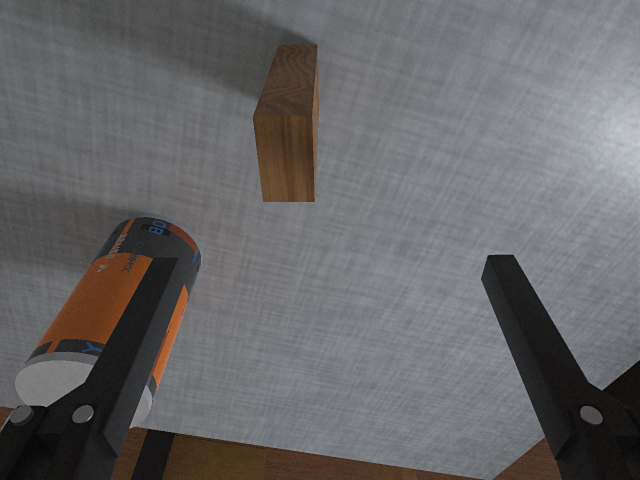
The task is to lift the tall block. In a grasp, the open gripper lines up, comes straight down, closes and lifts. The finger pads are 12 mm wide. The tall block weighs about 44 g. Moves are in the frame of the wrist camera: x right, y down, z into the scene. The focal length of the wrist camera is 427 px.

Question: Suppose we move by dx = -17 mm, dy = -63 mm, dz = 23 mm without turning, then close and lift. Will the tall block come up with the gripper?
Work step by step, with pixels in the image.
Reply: Open fingertips: [158, 115] and [420, 111]
Their height above the table: 71 mm
Way in: clear.
The fingers overlap it by 27 mm from their tips.
Width at the pads: 20 mm
Once gripped, the pads press on it head-on.
Weight: about 44 g
Center of mass: [294, 112], 8 mm horizontally from the middle of where it's gripped
The pads can hold that.
Answer: Yes

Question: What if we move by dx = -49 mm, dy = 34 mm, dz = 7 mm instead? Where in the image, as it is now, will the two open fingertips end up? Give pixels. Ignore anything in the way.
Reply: [59, 358] and [345, 358]

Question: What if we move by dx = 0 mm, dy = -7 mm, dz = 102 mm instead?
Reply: [236, 246] and [418, 244]

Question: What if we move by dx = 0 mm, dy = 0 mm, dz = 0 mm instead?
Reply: [182, 268] and [484, 266]
